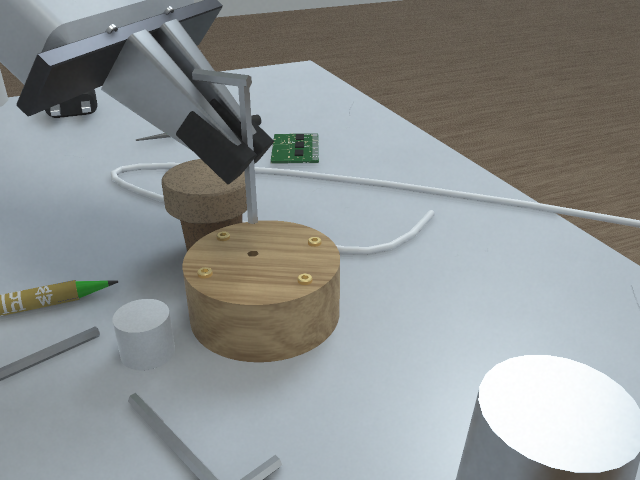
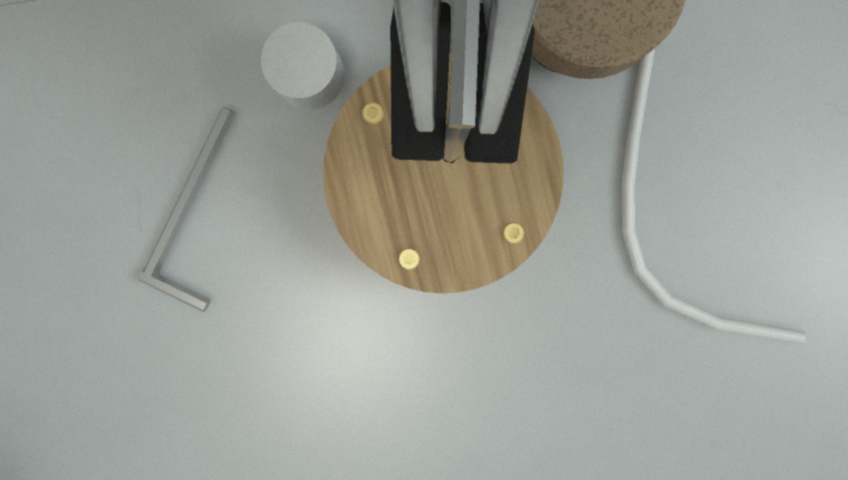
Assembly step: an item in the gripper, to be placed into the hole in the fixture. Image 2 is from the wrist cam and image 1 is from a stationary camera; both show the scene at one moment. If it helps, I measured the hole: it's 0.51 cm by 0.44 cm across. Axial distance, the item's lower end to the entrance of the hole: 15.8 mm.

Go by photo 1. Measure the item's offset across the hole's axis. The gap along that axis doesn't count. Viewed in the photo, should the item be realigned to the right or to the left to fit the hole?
Left
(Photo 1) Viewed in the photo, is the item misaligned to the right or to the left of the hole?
Right
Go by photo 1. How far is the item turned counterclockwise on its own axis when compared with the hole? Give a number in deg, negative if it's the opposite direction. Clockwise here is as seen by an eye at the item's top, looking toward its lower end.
-16
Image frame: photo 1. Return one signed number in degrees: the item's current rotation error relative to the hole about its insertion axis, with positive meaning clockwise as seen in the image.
16
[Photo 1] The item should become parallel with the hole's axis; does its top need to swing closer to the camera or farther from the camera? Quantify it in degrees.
0 degrees
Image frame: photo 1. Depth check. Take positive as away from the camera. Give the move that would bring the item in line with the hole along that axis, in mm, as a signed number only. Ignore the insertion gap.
+1.2
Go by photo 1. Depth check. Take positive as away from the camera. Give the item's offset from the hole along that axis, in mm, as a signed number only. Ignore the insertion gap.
-1.2
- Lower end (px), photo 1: [253, 221]
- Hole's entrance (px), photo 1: [252, 253]
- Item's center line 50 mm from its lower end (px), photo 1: [244, 102]
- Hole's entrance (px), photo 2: [450, 154]
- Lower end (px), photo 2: [450, 153]
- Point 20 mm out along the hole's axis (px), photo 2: [453, 145]
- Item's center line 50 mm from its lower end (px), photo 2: [459, 120]
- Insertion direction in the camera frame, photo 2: [0.01, -0.02, 1.00]
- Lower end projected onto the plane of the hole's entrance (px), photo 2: [448, 159]
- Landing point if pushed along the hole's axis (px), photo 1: [255, 255]
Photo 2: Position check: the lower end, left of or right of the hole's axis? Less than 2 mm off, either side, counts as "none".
none
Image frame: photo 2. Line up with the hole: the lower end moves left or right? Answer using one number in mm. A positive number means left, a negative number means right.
-0.6
